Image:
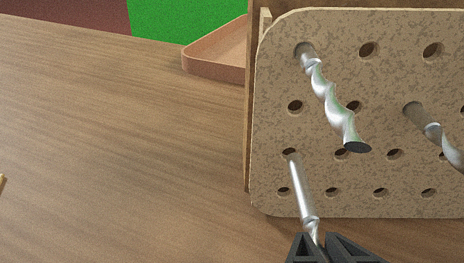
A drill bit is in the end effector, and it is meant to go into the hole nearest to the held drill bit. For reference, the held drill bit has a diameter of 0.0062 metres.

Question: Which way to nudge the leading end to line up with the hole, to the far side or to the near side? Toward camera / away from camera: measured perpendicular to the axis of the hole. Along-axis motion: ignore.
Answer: Far side
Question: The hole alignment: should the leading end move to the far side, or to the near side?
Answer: Far side
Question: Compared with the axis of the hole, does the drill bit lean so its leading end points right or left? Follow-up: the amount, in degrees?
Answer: 0 degrees
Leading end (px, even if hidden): (293, 157)
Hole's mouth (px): (289, 154)
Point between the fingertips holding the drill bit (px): (315, 247)
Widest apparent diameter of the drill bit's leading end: 12 px
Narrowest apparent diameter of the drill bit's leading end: 9 px
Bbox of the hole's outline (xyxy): [282, 148, 296, 160]
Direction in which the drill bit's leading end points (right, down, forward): [0.00, -0.55, 0.83]
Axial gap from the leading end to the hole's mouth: 6 mm
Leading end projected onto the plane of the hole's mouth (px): (291, 148)
